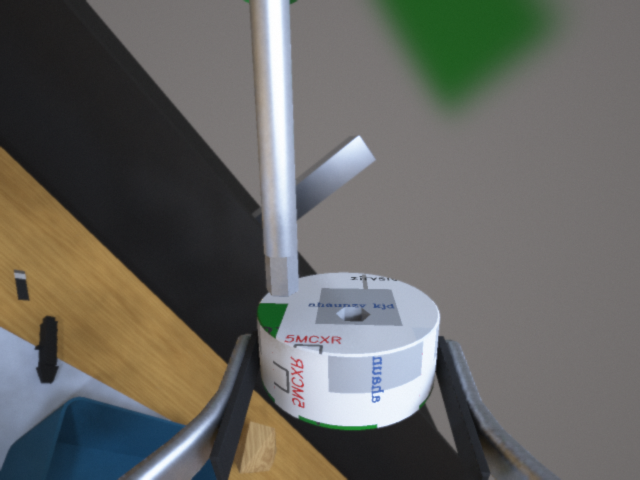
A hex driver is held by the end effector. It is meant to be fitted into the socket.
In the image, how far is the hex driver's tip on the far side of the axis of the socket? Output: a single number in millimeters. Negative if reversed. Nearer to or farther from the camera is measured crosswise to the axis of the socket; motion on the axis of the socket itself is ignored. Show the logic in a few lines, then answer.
Tip at [282, 291], socket at [353, 313]
Gap along the axis ≈ 5.5 mm
Pushed straight in, it lands at [283, 312]
Its miss has a component of 3.0 px away from the camera
Scale that way ≈ 1.9 px/mm
Offset = 3.0 / 1.9 = 1.6 mm
Final answer: +1.6

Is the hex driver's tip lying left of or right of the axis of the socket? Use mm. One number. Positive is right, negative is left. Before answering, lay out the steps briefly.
Tip at [282, 291], socket at [353, 313]
Gap along the axis ≈ 5.5 mm
Pushed straight in, it lands at [283, 312]
Its miss has a component of 69.4 px left
Scale that way ≈ 4.07 px/mm
Offset = 69.4 / 4.07 = 17.1 mm
Final answer: -17.1

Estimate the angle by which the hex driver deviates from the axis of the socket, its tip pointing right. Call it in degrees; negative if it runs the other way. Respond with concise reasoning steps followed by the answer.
Tip at [282, 291]
50 mm back along its center line: [272, 66]
If it were straight, that would be at [272, 66]
The difference has a component of 0.0 px left
At about 4.88 px/mm, that's 0.0 / 4.88 = 0.0 mm
Its tail end leans asin(0.0 / 50) = 0° that way
Final answer: 0

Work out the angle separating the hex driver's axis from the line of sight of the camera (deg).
67°

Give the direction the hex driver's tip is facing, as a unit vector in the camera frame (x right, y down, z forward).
[0.01, 0.97, 0.26]

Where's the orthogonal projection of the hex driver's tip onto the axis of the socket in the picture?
[353, 293]
